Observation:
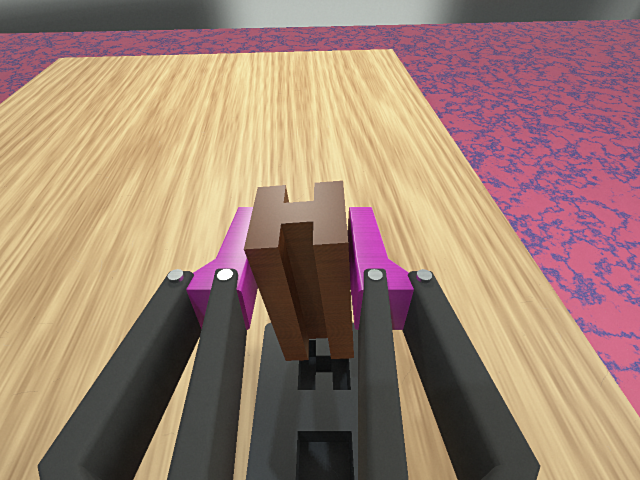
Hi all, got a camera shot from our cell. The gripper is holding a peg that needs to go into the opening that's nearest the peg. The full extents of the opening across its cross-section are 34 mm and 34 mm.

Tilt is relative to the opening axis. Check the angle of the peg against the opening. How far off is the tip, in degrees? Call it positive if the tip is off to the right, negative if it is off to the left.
+5°

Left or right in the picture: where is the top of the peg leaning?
Left

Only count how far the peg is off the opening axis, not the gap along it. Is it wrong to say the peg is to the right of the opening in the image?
Yes

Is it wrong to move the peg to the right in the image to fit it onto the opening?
No

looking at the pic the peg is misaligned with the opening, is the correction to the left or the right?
to the right

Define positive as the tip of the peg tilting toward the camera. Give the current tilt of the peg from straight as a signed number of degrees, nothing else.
2

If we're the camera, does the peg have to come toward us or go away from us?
away from us

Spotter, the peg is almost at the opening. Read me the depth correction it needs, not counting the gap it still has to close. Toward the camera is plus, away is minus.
-6 mm
